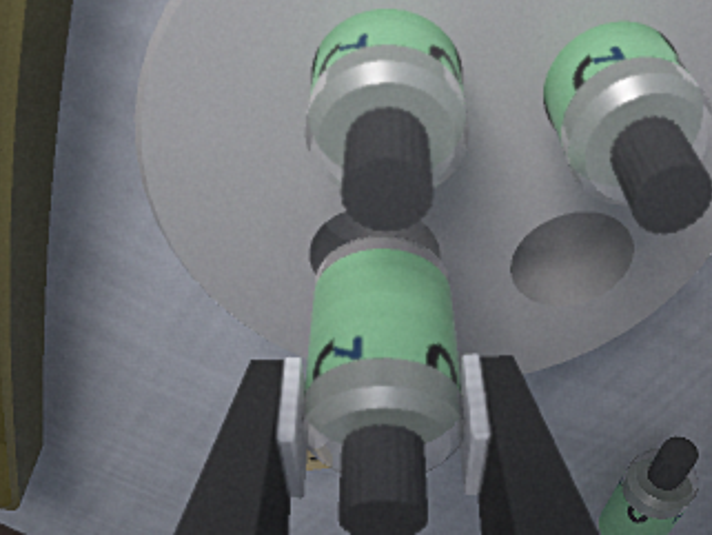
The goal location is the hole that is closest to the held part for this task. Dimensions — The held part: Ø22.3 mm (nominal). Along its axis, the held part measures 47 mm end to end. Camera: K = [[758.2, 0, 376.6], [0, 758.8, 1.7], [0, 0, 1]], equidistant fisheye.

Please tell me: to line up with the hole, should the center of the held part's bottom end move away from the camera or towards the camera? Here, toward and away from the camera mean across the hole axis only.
Away
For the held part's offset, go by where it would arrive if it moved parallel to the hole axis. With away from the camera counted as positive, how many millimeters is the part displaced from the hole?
-2.3 mm
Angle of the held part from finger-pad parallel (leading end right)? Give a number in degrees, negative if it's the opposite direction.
1
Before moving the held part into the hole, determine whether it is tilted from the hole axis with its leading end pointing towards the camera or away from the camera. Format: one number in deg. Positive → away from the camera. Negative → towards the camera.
0
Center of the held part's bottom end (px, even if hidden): [382, 278]
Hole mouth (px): [374, 257]
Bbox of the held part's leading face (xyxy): [328, 237, 436, 315]
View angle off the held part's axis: 43°
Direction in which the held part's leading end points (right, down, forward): [0.00, -0.37, 0.93]
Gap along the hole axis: 8.1 mm
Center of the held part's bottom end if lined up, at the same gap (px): [374, 288]
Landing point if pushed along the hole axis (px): [382, 248]
